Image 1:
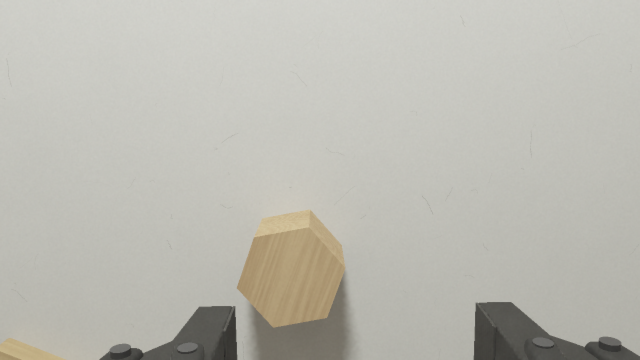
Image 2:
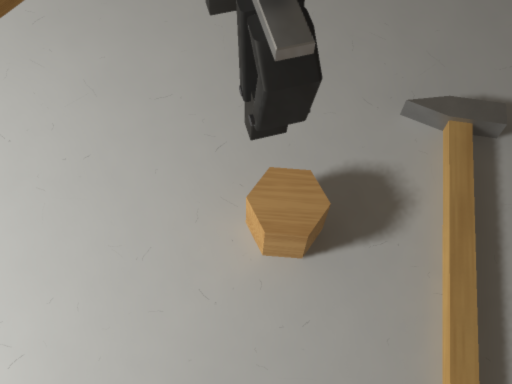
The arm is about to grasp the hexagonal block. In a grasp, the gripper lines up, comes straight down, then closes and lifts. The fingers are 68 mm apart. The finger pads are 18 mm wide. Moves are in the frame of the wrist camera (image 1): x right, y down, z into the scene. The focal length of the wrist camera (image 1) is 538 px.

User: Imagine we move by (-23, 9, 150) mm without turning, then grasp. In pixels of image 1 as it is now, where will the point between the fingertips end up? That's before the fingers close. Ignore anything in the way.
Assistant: (296, 273)

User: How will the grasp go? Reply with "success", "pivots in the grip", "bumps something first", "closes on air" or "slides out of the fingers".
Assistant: success

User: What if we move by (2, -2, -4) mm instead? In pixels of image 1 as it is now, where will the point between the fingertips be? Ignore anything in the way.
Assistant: (364, 329)
